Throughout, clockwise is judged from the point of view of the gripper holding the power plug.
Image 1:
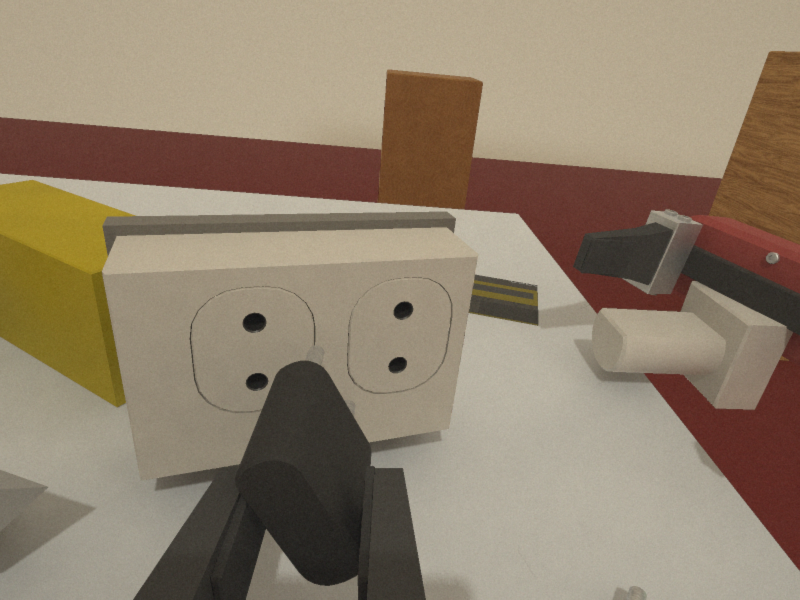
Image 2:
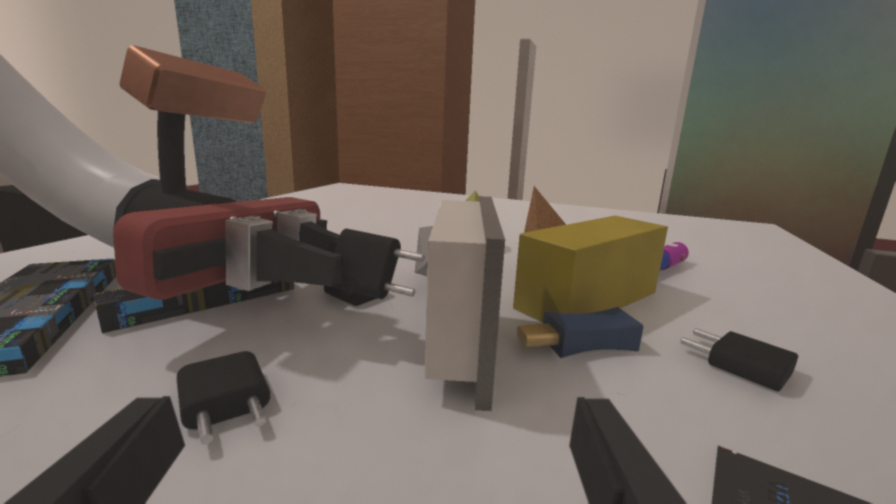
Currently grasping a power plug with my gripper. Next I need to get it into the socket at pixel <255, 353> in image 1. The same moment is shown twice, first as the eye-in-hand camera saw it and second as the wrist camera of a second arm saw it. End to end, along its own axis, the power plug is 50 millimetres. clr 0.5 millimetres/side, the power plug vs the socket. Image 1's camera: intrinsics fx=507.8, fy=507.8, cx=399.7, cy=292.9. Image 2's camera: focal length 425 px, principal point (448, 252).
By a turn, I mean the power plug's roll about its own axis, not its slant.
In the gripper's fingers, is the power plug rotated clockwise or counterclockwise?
counterclockwise
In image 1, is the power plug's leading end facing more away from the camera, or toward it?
away
